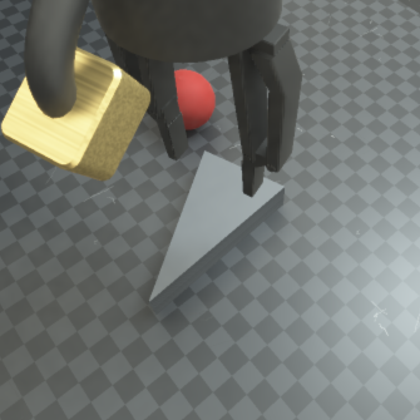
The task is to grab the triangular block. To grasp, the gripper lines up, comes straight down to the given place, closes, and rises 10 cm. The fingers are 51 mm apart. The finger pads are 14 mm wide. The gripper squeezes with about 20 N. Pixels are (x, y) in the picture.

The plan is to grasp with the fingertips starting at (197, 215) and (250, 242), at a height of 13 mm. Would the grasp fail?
Yes
